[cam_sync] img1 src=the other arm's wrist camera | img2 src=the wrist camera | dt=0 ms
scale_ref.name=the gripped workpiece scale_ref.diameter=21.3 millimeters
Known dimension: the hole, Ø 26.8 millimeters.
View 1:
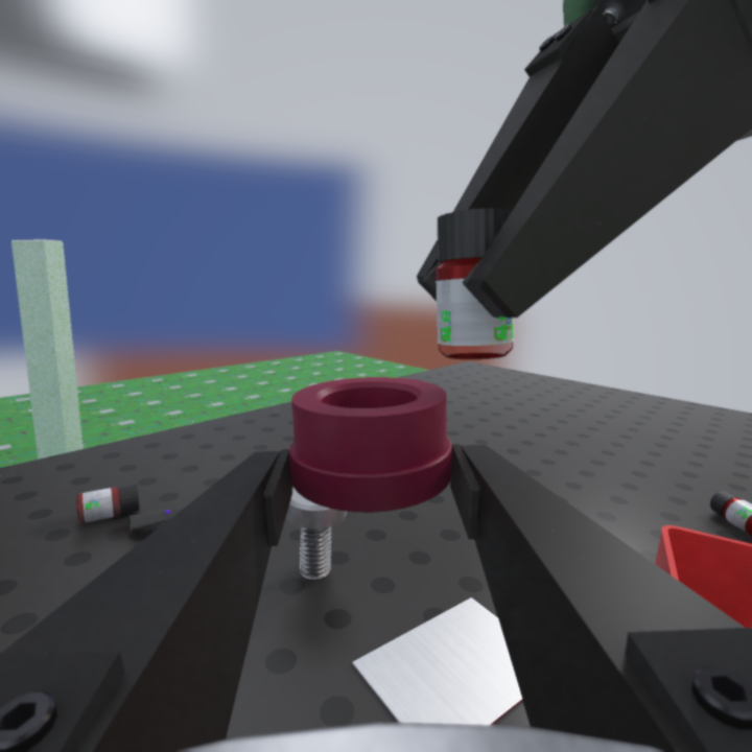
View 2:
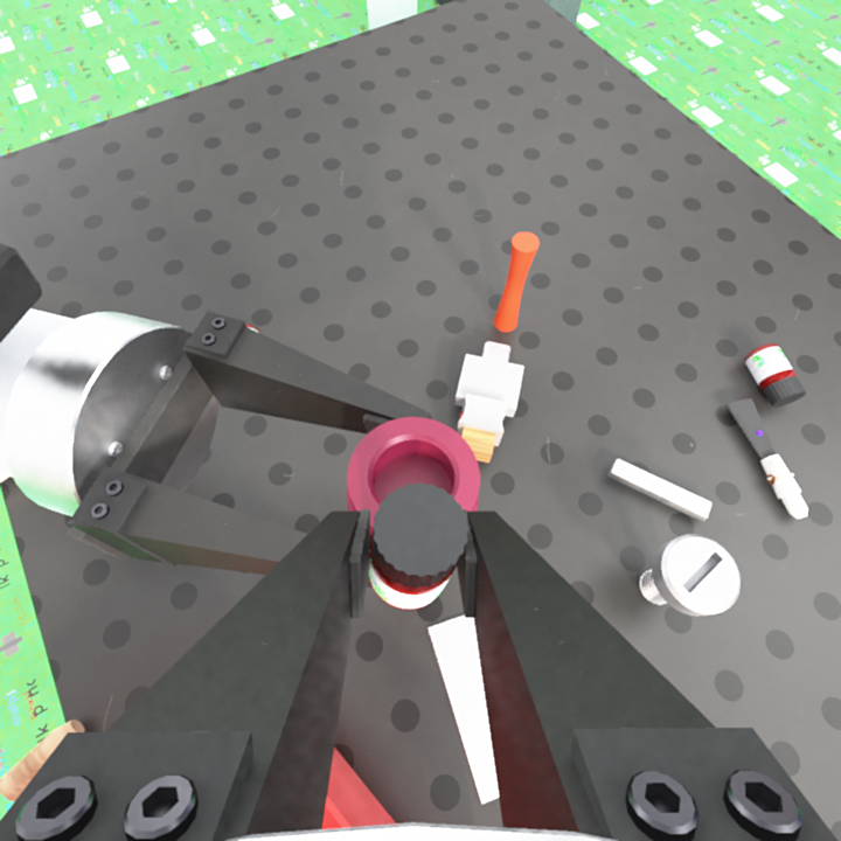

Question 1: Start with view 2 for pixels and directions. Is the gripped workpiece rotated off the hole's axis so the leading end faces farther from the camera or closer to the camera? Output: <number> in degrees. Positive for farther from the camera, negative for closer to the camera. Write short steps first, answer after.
If it were straight, the gripped workpiece would be seen about 13° from end-on
It's seen about 13° from end-on
Its rear end leans 13 - 13 = 0°
Final answer: 0
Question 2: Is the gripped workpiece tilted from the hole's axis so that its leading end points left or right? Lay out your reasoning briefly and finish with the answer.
Leading end at x=407, y=570
30 mm back along its center line: x=417, y=539
If it were straight, that would be at x=409, y=539
The difference has a component of 7.8 px right
At about 4.42 px/mm, that's 7.8 / 4.42 = 1.8 mm
Its rear end leans asin(1.8 / 30) = 3° that way, so its leading end points left
Final answer: Left
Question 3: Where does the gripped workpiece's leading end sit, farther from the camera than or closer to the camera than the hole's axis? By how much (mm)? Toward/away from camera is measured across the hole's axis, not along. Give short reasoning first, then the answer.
View 2: leading end at x=407, y=570, hole at x=413, y=475
View 1: leading end at x=475, y=355, hole at x=369, y=393
Let g be the gap along the axis, d the offset away from view 2's camera, and s the offset to the right in view 2
s ≈ -0.1 mm
In view 2 it looks -26.3 mm out along the axis: 0.39 g + 0.92 d = -26.3
In view 1 it looks 10.1 mm out along the axis: 0.97 g - 0.06 d + 0.24 s = 10.1
Solving: g = 8.4 mm, d = -32.2 mm
Final answer: Closer, 32.2 mm
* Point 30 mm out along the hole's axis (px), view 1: x=366, y=283
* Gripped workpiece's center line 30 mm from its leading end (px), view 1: x=474, y=249
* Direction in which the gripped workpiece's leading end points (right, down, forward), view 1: [0.04, 0.99, 0.16]
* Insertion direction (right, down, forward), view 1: [0.02, 0.98, 0.21]
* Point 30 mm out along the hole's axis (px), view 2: x=416, y=431
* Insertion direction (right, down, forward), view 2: [-0.04, 0.48, 0.88]
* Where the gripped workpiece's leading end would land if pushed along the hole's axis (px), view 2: x=406, y=576
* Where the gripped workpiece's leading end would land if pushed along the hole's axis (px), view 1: x=474, y=384
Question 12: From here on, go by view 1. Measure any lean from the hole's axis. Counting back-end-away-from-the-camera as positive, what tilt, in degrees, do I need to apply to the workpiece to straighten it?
-3 degrees
